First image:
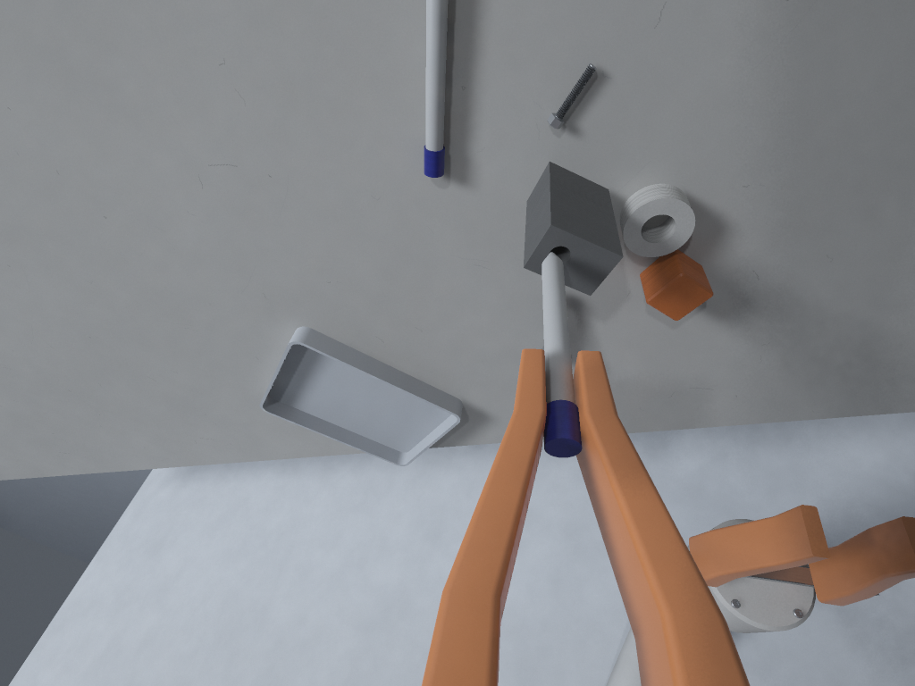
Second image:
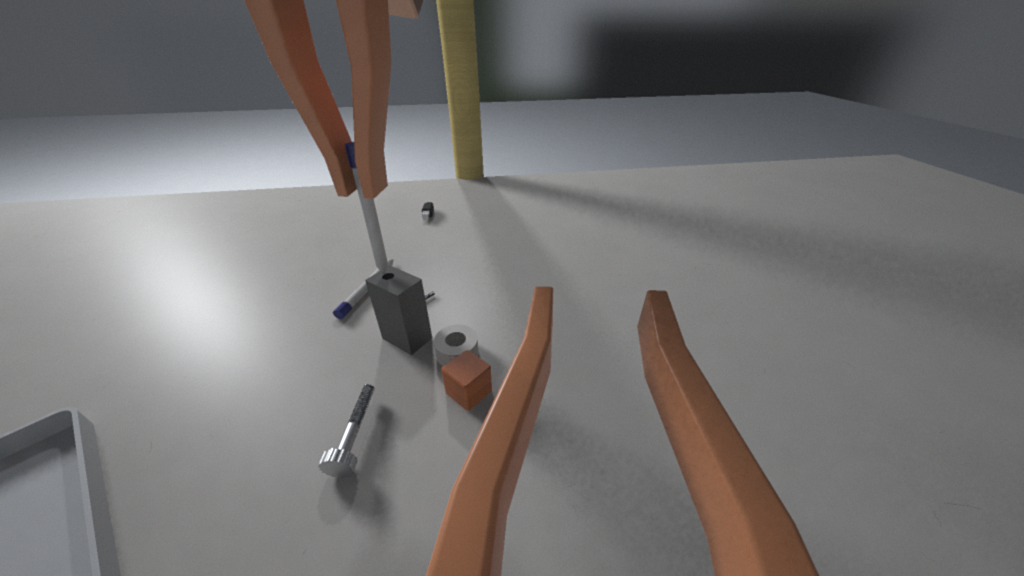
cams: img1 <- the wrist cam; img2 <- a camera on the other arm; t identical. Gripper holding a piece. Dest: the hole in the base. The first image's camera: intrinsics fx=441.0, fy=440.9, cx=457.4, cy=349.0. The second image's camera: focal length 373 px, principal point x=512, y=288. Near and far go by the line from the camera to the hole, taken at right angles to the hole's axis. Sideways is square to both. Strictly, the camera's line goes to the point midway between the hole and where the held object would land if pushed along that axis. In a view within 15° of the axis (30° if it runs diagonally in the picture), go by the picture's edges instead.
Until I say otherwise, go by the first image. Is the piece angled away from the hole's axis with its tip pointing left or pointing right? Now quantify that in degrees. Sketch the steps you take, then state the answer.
Tip at x=551, y=254
50 mm back along its center line: x=556, y=339
If it were straight, that would be at x=553, y=338
The difference has a component of 2.9 px right
At about 3.02 px/mm, that's 2.9 / 3.02 = 1.0 mm
Its tail end leans asin(1.0 / 50) = 1° that way, so its tip points left
=> left, 1°
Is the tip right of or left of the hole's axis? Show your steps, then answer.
Tip at x=551, y=254, hole at x=559, y=255
Gap along the axis ≈ 1.3 mm
Pushed straight in, it lands at x=551, y=252
Its miss has a component of 8.0 px left
Scale that way ≈ 2.45 px/mm
Offset = 8.0 / 2.45 = 3.3 mm
=> left
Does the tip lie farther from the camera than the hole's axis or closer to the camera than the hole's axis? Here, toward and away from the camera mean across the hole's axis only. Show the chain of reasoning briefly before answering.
The first image: tip at x=551, y=254, hole at x=559, y=255
The second image: tip at x=384, y=273, hole at x=388, y=276
Let g be the gap along the axis, d the offset away from the first image's camera, and s the offset to the right in the first image
s ≈ -3.3 mm
In the first image it looks -0.8 mm out along the axis: 0.57 g + 0.82 d + 0.01 s = -0.8
In the second image it looks 2.7 mm out along the axis: 0.84 g - 0.49 d - 0.21 s = 2.7
Solving: g = 1.3 mm, d = -1.8 mm
=> closer
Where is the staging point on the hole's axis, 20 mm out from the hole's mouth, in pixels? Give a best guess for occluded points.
x=561, y=285
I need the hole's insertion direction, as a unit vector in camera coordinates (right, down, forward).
[0.13, -0.72, 0.68]
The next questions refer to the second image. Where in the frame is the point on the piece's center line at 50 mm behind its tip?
x=369, y=210
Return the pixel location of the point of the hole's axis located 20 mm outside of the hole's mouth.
x=382, y=252
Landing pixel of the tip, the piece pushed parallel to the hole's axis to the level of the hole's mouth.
x=384, y=274
